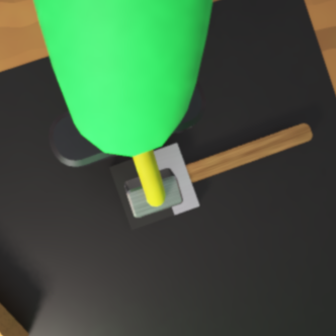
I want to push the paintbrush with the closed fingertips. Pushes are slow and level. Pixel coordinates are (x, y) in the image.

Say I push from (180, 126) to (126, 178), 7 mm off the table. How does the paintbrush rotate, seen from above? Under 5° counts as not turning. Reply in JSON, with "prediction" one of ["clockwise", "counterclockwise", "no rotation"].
{"prediction": "counterclockwise"}
